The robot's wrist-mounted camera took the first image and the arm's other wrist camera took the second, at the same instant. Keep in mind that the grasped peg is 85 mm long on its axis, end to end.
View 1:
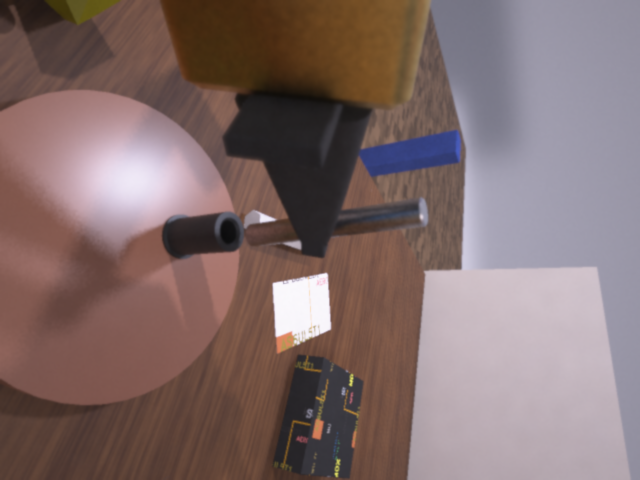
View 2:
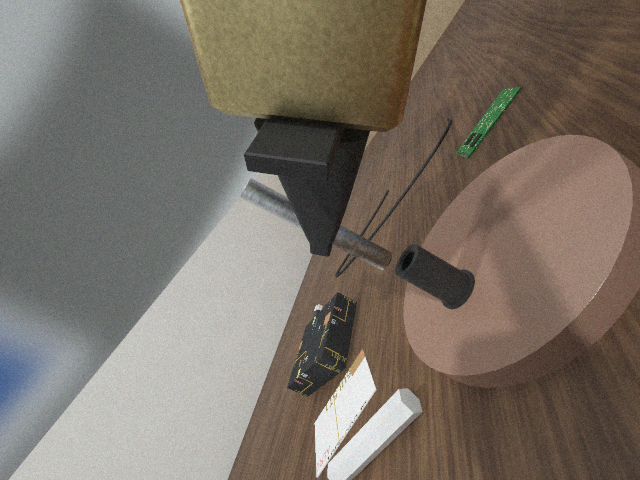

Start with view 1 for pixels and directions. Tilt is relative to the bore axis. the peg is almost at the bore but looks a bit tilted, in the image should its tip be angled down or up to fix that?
its tip should be angled up.
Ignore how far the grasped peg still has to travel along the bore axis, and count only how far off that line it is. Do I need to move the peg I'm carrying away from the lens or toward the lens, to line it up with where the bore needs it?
I need to move it toward the lens.
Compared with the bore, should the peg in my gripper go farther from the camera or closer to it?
It should go closer to the camera.
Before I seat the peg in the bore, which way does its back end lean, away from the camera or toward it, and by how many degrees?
Away from the camera, by 2 degrees.
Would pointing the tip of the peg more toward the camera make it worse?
Yes
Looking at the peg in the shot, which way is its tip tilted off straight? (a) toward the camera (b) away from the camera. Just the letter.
a
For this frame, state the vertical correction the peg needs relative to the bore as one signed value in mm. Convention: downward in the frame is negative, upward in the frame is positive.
+2.8 mm
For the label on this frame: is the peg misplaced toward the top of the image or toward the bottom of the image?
Bottom
